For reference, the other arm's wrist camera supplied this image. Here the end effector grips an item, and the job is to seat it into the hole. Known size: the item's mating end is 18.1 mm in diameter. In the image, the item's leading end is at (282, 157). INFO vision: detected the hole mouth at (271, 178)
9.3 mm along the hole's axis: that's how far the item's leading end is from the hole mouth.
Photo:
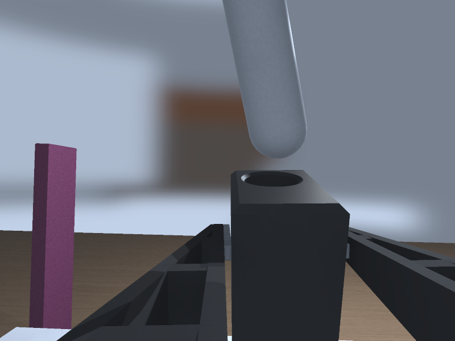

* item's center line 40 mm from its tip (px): (258, 26)
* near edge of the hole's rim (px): (270, 185)
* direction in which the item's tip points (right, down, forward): [0.21, 0.97, 0.15]
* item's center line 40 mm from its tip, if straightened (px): (287, 20)
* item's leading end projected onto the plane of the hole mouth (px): (281, 185)

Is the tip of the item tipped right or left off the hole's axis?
right

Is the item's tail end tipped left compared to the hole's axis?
yes

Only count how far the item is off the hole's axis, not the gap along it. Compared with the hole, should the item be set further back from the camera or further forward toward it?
Further back

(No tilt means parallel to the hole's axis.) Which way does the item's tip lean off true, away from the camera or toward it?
Toward

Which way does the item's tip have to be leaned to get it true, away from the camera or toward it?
Away

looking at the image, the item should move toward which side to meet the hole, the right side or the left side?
the left side

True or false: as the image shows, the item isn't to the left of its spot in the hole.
True
